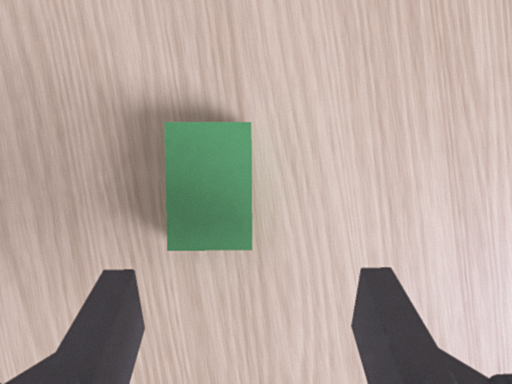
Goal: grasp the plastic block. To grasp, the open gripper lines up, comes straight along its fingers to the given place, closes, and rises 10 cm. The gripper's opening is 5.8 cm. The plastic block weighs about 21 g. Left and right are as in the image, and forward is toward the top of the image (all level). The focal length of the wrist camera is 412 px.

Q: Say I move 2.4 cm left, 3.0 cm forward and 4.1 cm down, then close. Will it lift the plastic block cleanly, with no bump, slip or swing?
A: Yes
